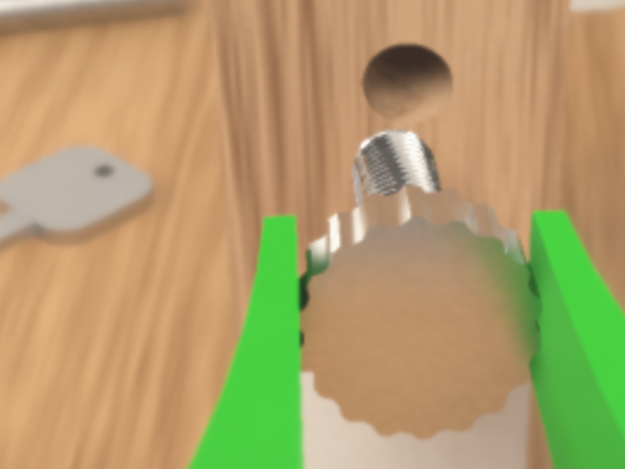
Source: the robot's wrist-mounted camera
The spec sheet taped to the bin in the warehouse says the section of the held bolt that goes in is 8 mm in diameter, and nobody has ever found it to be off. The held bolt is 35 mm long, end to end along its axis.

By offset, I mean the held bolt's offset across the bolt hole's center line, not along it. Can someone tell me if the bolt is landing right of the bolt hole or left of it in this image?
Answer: It's landing left of it.
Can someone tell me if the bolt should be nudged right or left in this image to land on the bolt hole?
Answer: It should be nudged right.
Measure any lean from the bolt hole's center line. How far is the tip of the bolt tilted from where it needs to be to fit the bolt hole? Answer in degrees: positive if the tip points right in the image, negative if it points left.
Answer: -5°
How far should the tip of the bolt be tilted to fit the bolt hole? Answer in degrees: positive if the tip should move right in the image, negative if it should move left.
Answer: +5°
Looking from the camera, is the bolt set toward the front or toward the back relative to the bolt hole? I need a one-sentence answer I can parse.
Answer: It is set toward the back.
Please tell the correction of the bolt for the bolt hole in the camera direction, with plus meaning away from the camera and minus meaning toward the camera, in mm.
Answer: -4.6 mm
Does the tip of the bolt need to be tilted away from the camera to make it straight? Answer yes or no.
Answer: no
